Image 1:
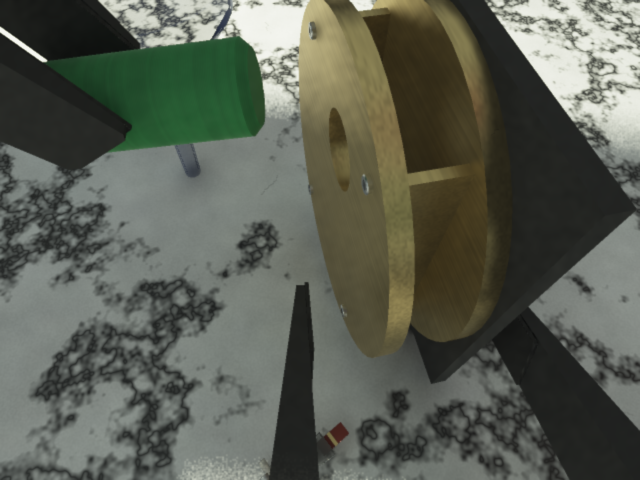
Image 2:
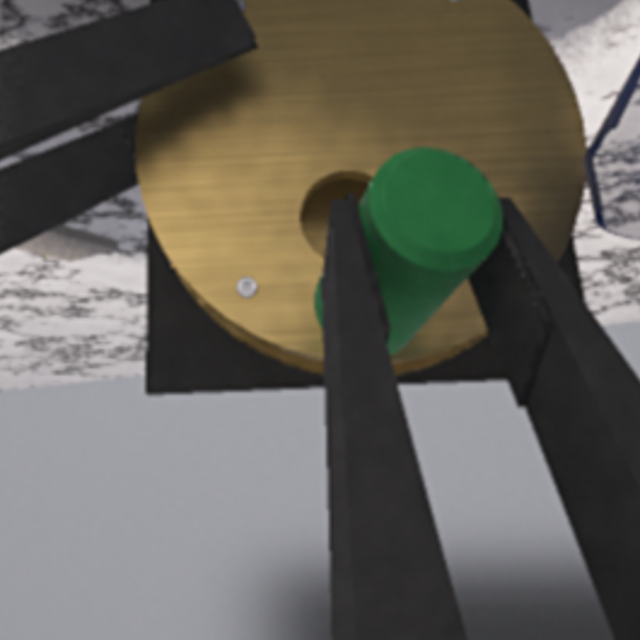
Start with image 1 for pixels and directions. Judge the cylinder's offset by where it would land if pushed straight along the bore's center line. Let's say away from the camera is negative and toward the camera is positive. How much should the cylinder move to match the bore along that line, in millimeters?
-17.1 mm
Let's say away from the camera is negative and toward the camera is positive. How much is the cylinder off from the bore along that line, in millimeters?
+17.1 mm
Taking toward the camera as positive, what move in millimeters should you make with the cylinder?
-17.1 mm
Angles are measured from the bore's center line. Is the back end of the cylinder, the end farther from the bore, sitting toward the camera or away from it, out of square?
Away from it
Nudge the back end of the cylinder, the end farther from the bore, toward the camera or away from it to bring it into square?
Toward the camera
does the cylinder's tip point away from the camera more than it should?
no
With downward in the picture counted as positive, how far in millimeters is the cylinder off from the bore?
-17.1 mm
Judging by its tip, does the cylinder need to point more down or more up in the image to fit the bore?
up
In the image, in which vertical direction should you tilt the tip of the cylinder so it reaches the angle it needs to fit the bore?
Up
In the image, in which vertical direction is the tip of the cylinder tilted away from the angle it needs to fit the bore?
Down
